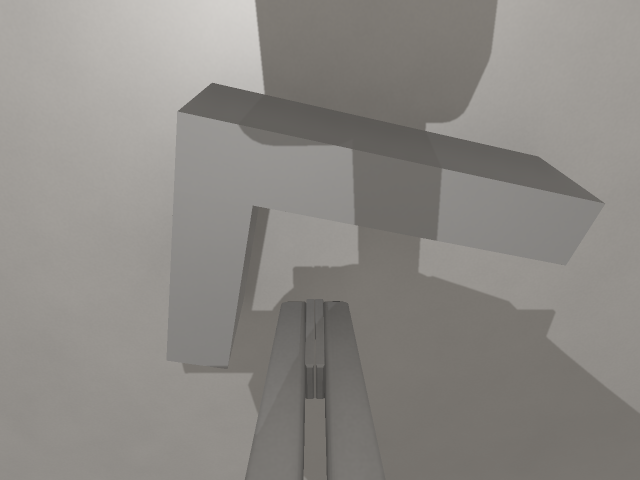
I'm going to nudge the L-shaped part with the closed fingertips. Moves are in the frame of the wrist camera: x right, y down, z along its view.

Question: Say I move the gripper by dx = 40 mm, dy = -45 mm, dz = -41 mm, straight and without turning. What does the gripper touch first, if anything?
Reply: The L-shaped part

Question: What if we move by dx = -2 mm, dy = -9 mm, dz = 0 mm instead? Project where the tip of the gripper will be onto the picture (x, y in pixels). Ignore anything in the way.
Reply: [308, 279]

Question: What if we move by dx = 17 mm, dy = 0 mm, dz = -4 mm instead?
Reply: [382, 317]

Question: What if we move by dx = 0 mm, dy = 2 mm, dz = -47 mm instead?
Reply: [310, 383]

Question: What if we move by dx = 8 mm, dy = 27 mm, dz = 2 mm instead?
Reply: [345, 412]

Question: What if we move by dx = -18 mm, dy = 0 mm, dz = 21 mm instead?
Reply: [260, 302]

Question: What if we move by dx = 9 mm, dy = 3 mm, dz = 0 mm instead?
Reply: [347, 324]

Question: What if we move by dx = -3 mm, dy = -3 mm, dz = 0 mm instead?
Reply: [304, 303]
